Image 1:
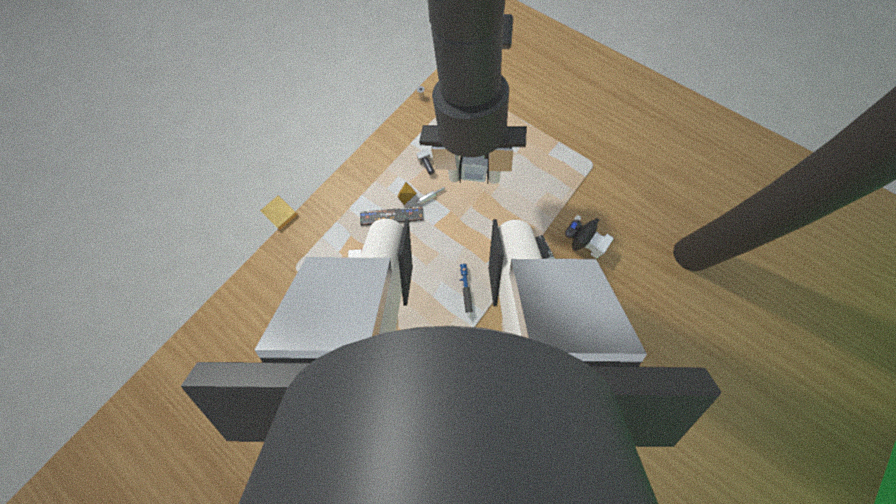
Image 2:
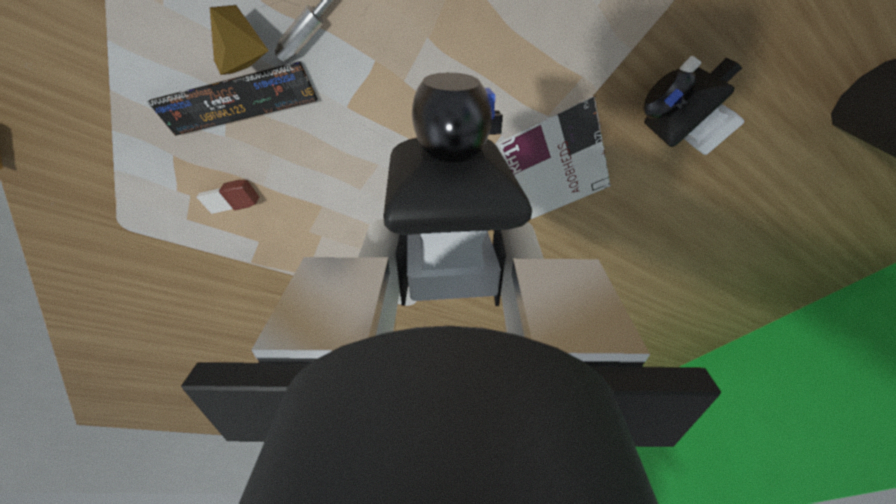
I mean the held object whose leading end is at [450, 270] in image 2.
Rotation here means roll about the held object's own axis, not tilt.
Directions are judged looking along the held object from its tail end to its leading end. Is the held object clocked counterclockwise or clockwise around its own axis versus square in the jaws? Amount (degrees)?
6° counterclockwise
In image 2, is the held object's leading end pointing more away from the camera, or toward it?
Away
